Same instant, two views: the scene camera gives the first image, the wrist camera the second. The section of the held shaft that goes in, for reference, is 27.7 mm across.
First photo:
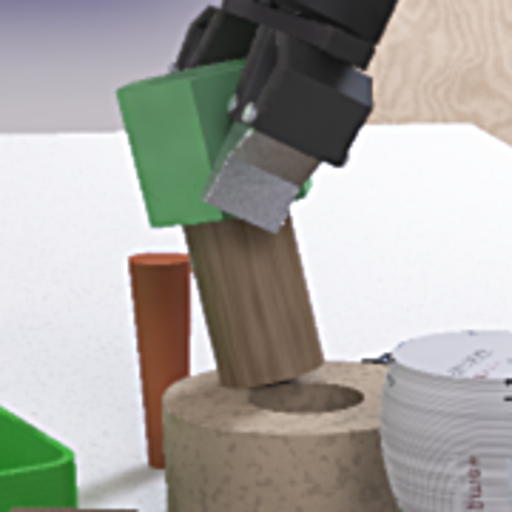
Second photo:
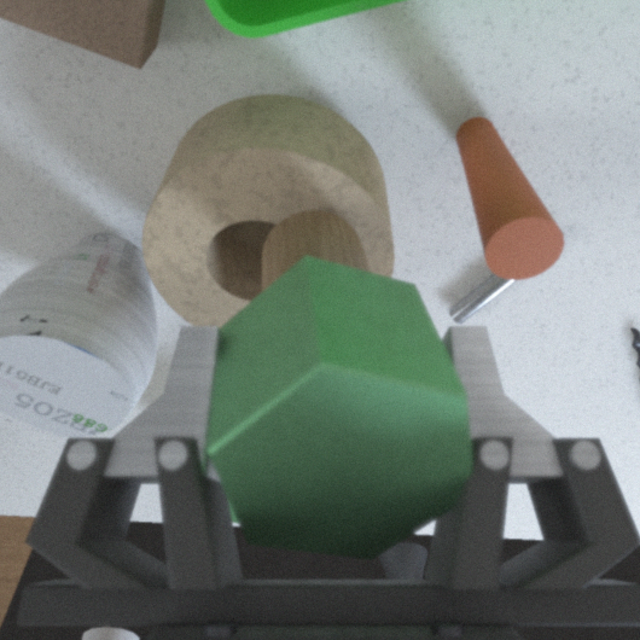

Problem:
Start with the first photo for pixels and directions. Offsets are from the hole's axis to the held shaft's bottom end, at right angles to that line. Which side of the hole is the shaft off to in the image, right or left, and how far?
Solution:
Left, 8 mm
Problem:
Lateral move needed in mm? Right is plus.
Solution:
8 mm
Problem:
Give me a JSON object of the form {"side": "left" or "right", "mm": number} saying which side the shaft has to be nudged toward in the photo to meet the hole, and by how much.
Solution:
{"side": "right", "mm": 8}
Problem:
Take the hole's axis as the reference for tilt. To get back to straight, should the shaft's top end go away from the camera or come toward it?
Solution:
Toward
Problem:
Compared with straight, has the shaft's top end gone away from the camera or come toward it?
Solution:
Away
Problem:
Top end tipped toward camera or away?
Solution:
away
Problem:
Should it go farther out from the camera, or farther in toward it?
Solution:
Farther in toward the camera, 14 mm.
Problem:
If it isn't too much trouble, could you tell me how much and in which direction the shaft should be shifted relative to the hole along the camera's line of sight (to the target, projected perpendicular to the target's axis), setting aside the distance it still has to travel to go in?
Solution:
14 mm toward the camera
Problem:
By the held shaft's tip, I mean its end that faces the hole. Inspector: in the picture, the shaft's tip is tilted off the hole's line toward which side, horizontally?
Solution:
Right
